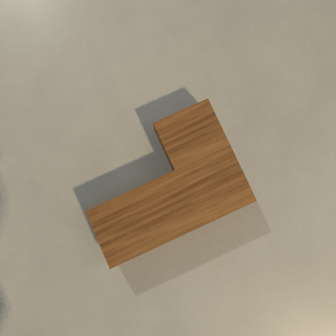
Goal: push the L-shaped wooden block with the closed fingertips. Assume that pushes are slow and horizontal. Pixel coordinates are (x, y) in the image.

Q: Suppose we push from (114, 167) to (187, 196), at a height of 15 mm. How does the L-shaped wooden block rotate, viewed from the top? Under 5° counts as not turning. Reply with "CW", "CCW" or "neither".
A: CCW
